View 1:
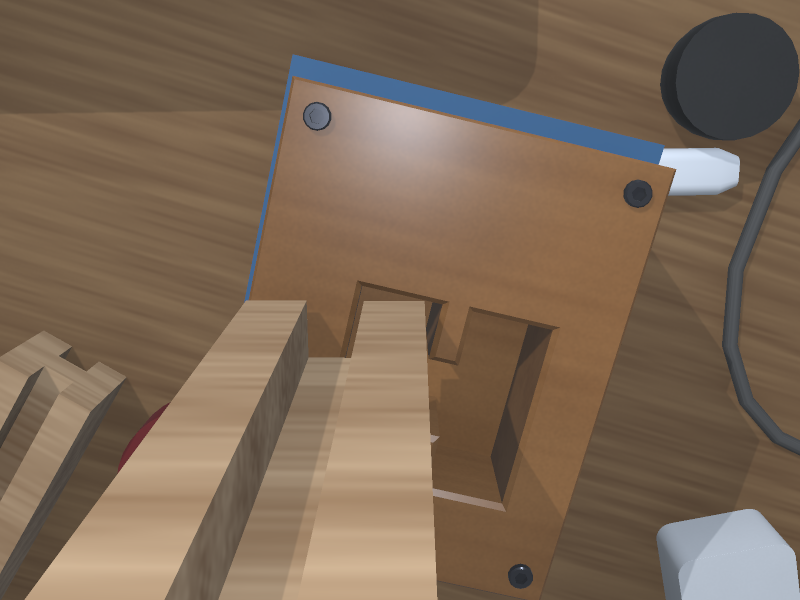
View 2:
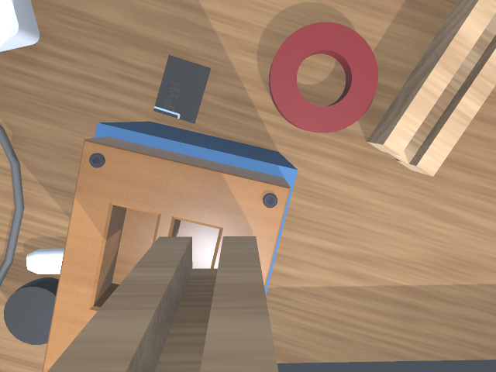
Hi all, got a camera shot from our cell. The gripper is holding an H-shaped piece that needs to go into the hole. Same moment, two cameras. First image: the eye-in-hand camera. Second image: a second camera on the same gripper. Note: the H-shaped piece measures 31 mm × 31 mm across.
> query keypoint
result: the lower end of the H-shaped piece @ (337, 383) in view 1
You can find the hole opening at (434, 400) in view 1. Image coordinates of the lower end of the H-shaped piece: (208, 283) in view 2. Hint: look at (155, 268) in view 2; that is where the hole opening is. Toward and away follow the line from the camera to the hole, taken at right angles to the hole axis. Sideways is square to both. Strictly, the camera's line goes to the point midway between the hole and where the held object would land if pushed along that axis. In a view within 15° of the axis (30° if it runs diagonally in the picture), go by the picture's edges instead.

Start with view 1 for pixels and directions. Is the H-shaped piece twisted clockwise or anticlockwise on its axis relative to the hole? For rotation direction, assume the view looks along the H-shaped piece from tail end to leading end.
Anticlockwise
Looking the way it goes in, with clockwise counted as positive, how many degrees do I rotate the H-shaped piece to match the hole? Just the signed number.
+13
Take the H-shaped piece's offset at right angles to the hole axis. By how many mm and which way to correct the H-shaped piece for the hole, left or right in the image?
18 mm right
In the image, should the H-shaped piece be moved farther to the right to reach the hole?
Yes
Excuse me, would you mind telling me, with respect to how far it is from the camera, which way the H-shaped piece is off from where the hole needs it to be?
Too near the camera
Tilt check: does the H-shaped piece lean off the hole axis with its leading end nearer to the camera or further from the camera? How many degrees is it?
Nearer, 3°
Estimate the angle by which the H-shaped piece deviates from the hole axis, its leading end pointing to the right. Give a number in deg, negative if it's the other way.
0
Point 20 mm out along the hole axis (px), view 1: (438, 445)
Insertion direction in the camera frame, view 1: [0.01, -0.23, 0.97]
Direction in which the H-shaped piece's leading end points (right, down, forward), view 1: [0.02, -0.28, 0.96]
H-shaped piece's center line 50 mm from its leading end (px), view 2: (191, 359)
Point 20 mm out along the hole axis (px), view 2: (141, 292)
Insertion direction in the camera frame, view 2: [-0.01, -0.15, 0.99]
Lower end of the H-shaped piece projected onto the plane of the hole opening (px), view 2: (208, 280)
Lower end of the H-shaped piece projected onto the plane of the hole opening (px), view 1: (338, 378)
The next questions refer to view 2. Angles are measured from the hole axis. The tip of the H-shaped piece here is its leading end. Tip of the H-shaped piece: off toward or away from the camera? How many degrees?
Away, 3°
